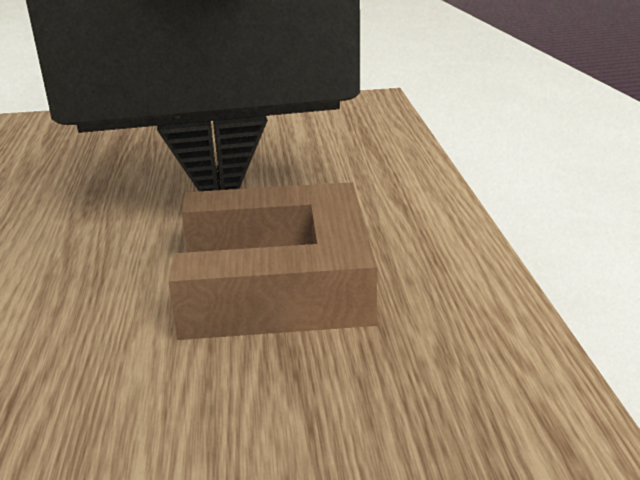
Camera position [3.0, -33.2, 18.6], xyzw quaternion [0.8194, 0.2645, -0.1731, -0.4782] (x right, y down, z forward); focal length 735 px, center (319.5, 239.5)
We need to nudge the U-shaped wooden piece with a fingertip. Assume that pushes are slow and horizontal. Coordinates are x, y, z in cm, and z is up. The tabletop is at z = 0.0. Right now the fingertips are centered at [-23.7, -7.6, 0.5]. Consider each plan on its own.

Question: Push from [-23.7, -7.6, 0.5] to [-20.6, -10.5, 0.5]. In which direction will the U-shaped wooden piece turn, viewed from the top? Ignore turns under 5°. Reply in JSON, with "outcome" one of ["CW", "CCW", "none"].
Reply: {"outcome": "CCW"}

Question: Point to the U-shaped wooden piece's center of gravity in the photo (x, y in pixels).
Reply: [285, 252]

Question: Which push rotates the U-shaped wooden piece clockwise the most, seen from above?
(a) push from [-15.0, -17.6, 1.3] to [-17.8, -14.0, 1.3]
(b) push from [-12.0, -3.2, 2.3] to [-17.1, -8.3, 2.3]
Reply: (a)

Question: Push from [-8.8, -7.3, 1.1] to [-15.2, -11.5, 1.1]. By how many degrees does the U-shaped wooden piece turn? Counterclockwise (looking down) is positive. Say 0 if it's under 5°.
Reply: -17

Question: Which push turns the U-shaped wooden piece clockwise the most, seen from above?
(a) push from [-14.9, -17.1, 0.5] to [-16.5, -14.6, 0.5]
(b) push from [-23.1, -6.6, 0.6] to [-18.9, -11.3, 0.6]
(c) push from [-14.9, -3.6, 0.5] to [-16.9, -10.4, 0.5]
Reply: (a)

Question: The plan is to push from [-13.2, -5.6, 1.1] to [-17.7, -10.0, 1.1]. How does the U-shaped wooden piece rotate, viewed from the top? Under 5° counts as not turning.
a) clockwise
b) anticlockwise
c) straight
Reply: b

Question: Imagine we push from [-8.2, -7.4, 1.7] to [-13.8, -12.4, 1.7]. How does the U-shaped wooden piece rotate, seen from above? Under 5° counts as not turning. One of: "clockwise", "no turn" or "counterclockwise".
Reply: clockwise
